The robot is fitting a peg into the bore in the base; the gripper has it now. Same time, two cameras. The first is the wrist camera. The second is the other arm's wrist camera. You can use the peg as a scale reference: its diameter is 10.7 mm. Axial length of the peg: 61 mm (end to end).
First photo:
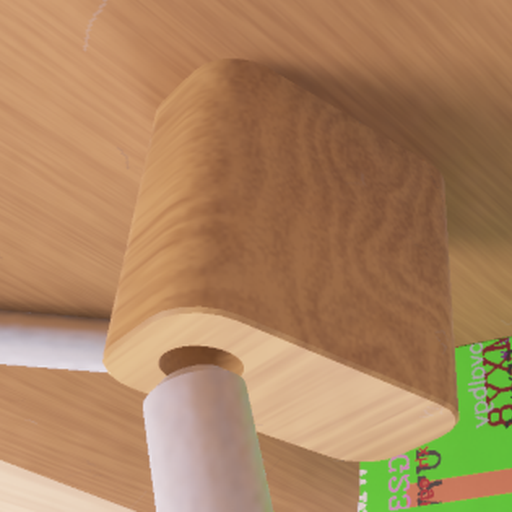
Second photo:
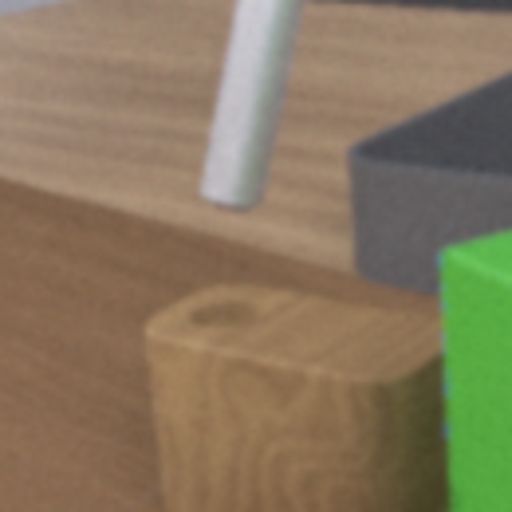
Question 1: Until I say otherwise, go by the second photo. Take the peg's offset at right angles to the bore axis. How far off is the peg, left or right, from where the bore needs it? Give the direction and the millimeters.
2.5 mm right

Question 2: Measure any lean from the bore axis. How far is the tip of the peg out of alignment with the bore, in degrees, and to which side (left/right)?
16.3 degrees, left

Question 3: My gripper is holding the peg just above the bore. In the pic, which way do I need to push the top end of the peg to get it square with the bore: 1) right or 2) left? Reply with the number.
2

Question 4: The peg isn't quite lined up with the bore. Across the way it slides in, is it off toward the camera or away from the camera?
away

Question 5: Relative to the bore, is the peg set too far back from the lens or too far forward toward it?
Too far back from the lens, 19.6 mm.

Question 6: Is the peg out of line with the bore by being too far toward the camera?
No

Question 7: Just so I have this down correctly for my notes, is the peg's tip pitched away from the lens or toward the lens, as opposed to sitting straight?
Toward

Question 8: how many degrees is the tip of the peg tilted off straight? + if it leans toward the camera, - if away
+1.6°

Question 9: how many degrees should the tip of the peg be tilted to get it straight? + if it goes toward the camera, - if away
-1.6°
